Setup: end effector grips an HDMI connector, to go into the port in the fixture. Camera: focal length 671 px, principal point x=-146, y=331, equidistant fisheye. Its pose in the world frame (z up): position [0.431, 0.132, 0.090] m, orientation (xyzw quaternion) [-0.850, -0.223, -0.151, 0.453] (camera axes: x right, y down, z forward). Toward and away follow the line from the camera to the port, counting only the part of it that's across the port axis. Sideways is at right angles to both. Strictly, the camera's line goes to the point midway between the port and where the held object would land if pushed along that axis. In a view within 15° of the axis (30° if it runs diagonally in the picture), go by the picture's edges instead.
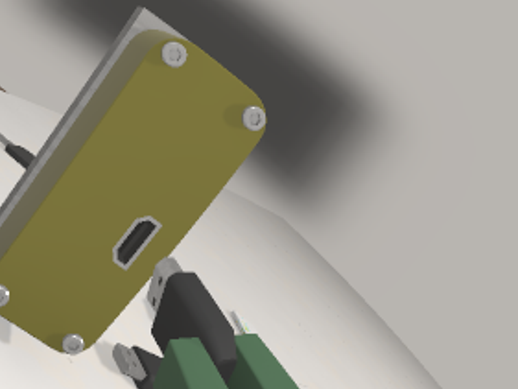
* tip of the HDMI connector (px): x=158, y=280
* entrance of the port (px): x=134, y=241
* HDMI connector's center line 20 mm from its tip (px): x=191, y=334
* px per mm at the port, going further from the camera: 3.4
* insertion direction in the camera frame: [0.24, -0.49, 0.84]
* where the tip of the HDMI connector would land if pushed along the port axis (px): x=146, y=247

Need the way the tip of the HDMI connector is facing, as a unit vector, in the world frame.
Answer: [-0.35, 0.94, 0.03]

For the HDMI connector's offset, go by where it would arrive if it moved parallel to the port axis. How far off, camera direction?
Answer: 3.0 mm too far from the camera.

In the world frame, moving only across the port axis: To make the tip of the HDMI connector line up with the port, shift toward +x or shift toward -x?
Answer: -x

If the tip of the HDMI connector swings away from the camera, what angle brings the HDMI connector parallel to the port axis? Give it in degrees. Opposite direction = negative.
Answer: 18.0

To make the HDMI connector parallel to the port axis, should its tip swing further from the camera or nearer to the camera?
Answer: further

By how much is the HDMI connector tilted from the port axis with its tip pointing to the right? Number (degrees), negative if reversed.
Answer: -9.4

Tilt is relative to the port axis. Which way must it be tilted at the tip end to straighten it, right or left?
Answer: right

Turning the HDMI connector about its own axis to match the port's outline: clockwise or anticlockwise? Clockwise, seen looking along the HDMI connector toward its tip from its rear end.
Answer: clockwise

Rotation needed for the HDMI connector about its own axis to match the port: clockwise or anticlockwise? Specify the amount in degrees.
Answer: clockwise, 28.6 degrees

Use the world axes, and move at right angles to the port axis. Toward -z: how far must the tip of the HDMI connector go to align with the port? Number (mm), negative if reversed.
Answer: 0.5
